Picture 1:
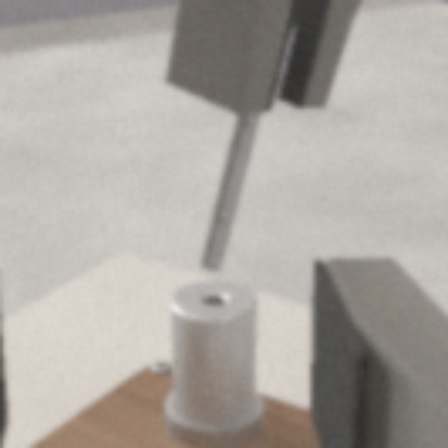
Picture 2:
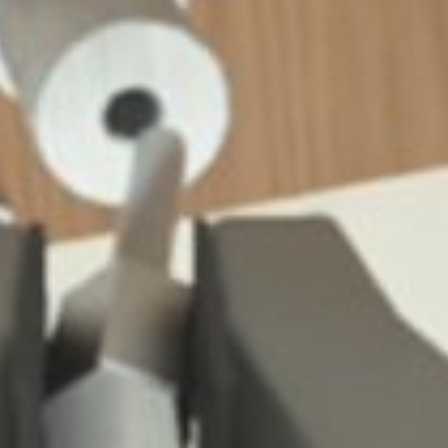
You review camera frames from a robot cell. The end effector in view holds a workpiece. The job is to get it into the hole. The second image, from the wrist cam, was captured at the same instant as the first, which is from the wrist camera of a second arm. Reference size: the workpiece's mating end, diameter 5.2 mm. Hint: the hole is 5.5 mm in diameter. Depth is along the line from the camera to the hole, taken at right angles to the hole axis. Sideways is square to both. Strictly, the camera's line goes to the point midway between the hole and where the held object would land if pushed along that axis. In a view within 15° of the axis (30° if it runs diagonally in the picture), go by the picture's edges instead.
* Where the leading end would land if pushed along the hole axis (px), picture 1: (210, 300)
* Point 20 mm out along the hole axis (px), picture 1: (213, 217)
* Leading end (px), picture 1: (210, 268)
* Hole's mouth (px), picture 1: (214, 298)
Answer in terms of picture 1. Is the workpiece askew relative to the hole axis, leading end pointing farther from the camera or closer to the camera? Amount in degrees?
Closer, 9°
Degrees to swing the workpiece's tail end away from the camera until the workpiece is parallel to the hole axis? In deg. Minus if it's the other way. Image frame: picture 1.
-9
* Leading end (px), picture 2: (161, 150)
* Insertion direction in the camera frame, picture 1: [0.01, 0.90, 0.44]
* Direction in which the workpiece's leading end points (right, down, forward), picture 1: [-0.23, 0.93, 0.29]
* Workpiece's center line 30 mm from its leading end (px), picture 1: (242, 139)
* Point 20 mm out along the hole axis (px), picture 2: (179, 202)
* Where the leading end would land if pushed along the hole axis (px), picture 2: (143, 117)
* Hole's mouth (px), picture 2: (133, 115)
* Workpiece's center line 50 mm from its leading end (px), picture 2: (119, 386)
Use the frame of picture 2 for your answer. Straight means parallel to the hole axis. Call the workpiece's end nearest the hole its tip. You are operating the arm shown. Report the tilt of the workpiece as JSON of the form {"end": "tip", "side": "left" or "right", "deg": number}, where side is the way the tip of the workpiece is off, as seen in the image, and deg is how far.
{"end": "tip", "side": "right", "deg": 12}
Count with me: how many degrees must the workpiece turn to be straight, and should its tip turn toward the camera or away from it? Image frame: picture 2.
11 degrees, toward the camera.
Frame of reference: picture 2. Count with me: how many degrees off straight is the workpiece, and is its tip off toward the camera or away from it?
11 degrees, away from the camera.
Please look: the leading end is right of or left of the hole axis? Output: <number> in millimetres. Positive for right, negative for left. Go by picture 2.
0.8
